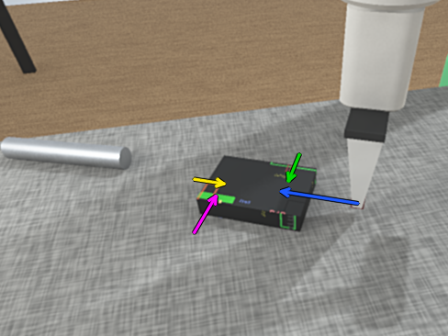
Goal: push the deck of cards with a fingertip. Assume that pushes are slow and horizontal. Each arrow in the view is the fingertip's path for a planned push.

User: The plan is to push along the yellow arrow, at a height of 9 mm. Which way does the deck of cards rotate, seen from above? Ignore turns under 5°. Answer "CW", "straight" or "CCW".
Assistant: straight
